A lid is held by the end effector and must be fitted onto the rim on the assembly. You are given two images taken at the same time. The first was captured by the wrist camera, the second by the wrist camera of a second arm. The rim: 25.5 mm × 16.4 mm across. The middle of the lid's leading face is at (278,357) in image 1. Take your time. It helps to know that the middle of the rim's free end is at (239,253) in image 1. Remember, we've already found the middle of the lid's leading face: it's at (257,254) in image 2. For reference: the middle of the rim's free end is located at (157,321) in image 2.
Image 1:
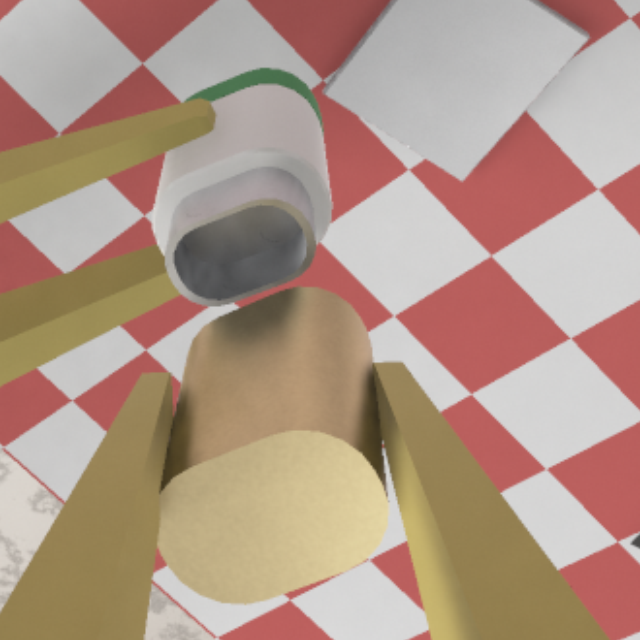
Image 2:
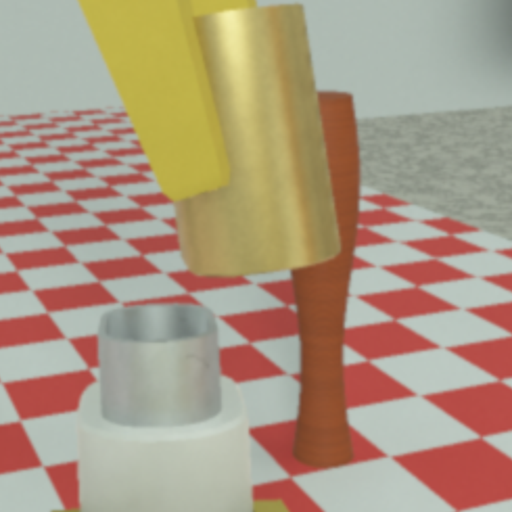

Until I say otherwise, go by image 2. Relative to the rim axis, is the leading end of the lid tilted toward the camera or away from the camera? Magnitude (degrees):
Away, 1°
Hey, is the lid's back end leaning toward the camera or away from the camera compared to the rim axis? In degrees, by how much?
Toward, 1°
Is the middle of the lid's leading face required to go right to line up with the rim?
No
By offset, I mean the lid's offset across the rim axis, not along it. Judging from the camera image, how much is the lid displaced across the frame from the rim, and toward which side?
14.7 mm toward the right
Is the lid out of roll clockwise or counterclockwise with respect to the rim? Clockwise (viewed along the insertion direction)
Counterclockwise
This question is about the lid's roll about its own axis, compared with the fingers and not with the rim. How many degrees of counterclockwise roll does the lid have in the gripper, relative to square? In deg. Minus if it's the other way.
24
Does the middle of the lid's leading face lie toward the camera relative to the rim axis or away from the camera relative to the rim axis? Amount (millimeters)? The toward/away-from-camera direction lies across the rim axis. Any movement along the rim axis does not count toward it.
Away, 1.1 mm
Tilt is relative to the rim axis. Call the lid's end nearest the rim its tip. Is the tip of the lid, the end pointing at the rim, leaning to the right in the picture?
Yes
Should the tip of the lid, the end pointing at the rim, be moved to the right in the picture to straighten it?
No
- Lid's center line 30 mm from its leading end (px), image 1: (270,497)
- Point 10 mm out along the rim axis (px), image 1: (238,290)
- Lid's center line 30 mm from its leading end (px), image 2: (226,45)
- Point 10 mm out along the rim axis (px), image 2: (153,250)
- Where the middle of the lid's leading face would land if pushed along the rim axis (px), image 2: (261,316)
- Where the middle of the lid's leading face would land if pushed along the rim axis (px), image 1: (277,322)
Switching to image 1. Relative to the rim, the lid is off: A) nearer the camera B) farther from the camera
B
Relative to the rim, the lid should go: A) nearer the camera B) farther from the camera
A
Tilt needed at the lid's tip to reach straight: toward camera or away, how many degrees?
Toward, 5°
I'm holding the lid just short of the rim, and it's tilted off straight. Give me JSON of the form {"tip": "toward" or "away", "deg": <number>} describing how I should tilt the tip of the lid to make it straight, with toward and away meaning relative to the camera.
{"tip": "toward", "deg": 5}
